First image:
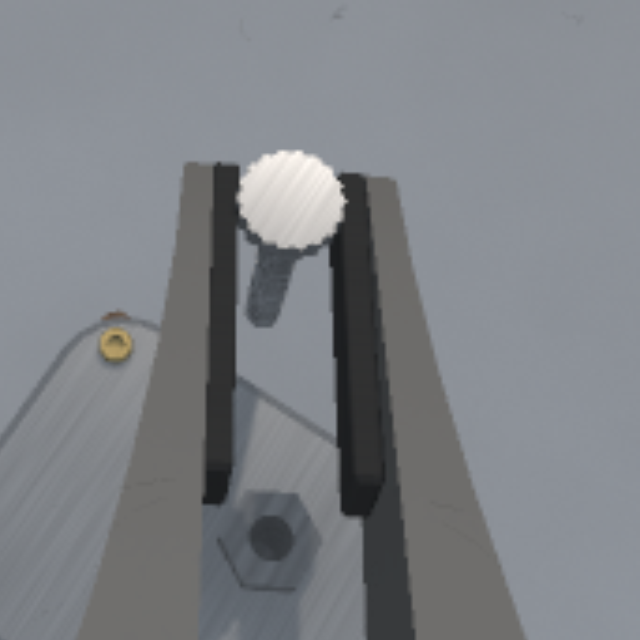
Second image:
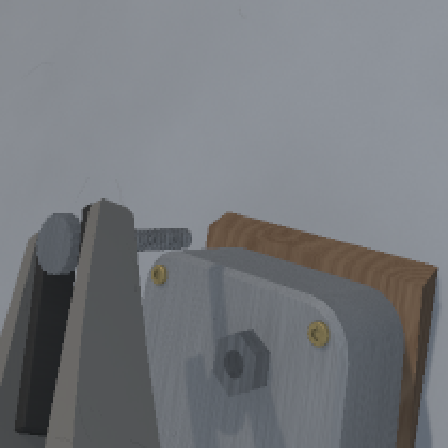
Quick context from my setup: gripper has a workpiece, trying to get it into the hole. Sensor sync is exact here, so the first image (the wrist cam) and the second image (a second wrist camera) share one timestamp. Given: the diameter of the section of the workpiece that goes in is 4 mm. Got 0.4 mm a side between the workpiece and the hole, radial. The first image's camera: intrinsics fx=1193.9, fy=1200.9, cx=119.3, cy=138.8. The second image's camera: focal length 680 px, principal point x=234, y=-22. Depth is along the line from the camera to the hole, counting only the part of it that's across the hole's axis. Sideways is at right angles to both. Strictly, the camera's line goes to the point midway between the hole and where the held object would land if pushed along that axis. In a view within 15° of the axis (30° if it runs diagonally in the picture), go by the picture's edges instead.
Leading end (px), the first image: x=262, y=312
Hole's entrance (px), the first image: x=271, y=538
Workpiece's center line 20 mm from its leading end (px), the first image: x=278, y=248
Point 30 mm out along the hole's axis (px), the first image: x=302, y=486
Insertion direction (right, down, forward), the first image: [0.03, 0.44, 0.90]
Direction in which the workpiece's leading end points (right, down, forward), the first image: [0.03, 0.44, 0.90]
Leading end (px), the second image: x=185, y=238
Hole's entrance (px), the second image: x=233, y=364
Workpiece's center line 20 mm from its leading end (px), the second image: x=109, y=241
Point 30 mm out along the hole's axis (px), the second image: x=110, y=396
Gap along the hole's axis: 3.8 mm
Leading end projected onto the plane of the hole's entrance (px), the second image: x=198, y=237
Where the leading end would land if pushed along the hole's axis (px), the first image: x=259, y=322
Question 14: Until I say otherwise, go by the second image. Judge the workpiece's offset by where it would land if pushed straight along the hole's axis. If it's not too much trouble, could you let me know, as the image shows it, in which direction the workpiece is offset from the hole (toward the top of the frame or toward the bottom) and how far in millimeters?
Toward the top of the frame, 23.1 mm
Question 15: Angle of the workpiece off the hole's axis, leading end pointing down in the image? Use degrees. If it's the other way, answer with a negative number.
0
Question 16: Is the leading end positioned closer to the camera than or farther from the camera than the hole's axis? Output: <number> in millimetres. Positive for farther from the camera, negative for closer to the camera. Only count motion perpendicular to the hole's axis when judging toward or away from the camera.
+5.7
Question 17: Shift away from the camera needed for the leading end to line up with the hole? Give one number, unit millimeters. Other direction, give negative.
-5.7
